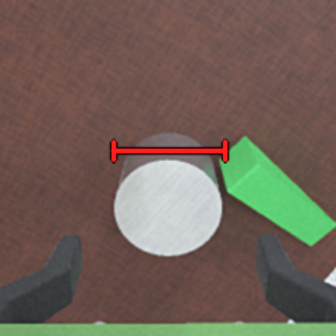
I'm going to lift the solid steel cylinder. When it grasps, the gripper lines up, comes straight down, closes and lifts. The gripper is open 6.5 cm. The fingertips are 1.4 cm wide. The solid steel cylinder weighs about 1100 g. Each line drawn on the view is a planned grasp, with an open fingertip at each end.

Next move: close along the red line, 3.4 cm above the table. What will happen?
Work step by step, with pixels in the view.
Open fingertips: [113, 150] and [225, 150]
Way in: clear.
The fingers overlap it by 1.2 cm from their tips.
They meet a corner or a slope.
That's too steep for friction to hold.
Answer: It slips out as the fingers close.
